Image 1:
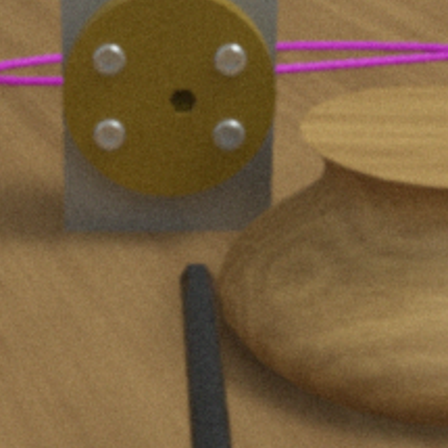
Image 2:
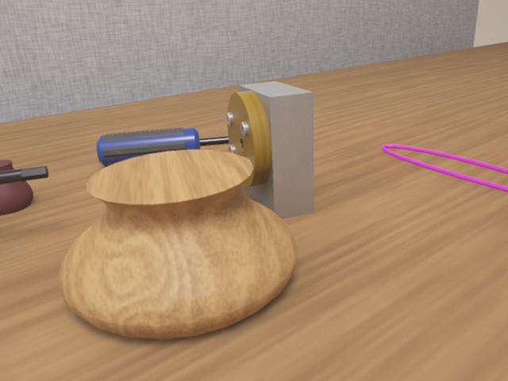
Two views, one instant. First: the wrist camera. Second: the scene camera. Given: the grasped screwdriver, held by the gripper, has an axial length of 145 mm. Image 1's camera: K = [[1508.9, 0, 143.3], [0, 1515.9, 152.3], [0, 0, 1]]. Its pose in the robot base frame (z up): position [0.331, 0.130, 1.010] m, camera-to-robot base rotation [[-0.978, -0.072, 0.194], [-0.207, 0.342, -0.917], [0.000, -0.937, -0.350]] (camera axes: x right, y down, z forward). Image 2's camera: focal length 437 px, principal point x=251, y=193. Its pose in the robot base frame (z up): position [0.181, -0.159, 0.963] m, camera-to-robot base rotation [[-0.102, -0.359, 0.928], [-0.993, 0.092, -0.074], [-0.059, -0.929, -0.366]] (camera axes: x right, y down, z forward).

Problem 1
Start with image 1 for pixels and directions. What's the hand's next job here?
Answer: It's lined up and straight, so guide it straight in.
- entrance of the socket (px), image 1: x=182, y=102
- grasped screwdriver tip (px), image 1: x=196, y=276
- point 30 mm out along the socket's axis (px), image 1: x=186, y=150
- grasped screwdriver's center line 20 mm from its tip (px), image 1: x=201, y=332
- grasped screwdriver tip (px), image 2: x=47, y=171
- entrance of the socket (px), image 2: x=241, y=144
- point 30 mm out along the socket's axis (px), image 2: x=180, y=153
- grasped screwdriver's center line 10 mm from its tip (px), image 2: x=22, y=175
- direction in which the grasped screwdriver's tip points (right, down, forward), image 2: [0.95, -0.16, 0.27]
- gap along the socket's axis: 87 mm
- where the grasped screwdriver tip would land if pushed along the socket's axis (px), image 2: x=241, y=144
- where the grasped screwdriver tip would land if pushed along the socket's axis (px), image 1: x=182, y=101
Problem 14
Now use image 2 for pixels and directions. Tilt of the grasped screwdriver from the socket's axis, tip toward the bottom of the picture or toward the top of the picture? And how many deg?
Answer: 0°
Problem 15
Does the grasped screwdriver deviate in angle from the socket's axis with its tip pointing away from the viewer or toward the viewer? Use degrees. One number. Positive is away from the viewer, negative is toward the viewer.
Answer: 0
